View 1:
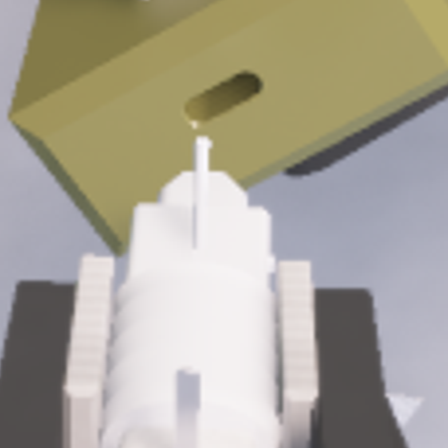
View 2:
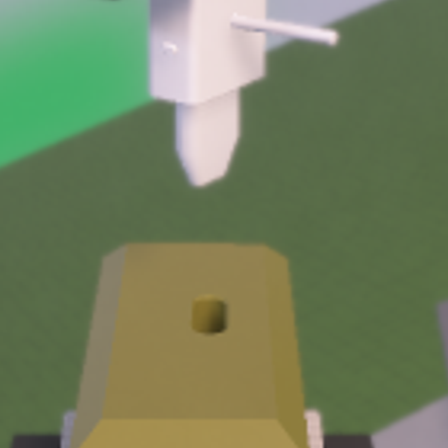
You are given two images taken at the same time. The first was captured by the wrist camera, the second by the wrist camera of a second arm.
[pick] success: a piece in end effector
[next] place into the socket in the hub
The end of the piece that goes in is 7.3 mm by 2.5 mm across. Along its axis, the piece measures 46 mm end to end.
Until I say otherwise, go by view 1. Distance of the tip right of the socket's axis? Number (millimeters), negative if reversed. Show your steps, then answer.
Tip at (203, 178), socket at (222, 99)
Gap along the axis ≈ 11.7 mm
Pushed straight in, it lands at (209, 109)
Its miss has a component of 12.9 px left
Scale that way ≈ 11.31 px/mm
Offset = 12.9 / 11.31 = 1.1 mm
=> -1.1

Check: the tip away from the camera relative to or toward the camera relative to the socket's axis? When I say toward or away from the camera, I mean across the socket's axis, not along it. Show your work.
View 1: tip at (203, 178), socket at (222, 99)
View 2: tip at (207, 177), socket at (209, 314)
Let g be the gap along the axis, d the offset away from view 1's camera, and s the offset to the right in view 1
s ≈ -1.1 mm
In view 1 it looks 6.7 mm out along the axis: 0.49 g + 0.87 d + 0.01 s = 6.7
In view 2 it looks 11.3 mm out along the axis: 0.91 g + 0.24 d - 0.33 s = 11.3
Solving: g = 11.7 mm, d = 1.1 mm
=> Away

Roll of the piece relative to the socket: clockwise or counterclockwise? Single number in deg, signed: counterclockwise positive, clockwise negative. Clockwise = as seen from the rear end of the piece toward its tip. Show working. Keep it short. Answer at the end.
Across its tip, its midline runs from (179, 177) to (228, 179)
Matched to the socket, that would run from (183, 189) to (224, 167)
So it's rolled about 34° clockwise
=> -34

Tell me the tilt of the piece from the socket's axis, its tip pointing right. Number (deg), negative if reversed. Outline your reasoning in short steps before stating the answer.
Tip at (203, 178)
30 mm back along its center line: (190, 406)
If it were straight, that would be at (186, 408)
The difference has a component of 3.8 px right
At about 14.61 px/mm, that's 3.8 / 14.61 = 0.3 mm
Its rear end leans asin(0.3 / 30) = 1° that way, so its tip points left
=> -1

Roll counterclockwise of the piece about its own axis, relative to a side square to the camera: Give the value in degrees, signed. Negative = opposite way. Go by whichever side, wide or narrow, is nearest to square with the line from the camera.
1

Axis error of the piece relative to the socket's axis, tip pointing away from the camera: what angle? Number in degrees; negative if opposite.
0

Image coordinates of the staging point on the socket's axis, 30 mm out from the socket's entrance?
(210, 296)

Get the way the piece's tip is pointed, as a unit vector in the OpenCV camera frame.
[0.00, -0.40, 0.92]

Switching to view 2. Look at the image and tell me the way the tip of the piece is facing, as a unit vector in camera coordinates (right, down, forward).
[0.00, 0.96, 0.29]

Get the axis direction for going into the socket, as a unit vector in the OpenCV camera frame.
[0.00, 0.96, 0.28]

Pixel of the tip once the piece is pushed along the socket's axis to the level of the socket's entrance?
(207, 306)
